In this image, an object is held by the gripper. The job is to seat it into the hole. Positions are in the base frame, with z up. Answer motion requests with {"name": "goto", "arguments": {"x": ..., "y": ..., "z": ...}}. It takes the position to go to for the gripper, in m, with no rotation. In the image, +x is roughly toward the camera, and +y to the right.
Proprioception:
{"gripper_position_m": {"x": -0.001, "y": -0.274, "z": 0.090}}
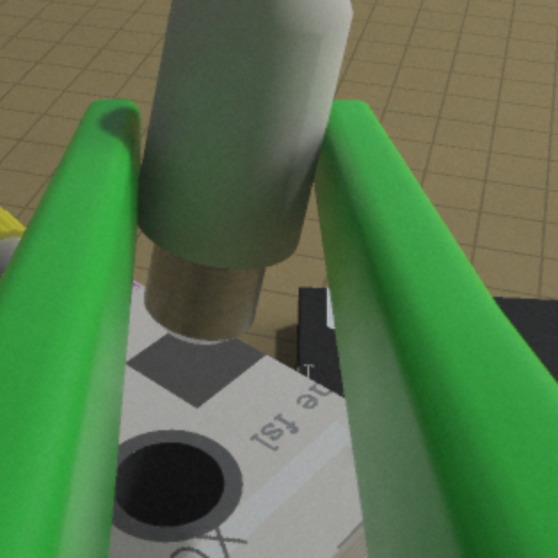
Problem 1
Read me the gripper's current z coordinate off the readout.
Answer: 0.090 m
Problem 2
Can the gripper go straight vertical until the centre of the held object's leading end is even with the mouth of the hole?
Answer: {"name": "goto", "arguments": {"x": -0.001, "y": -0.274, "z": 0.064}}
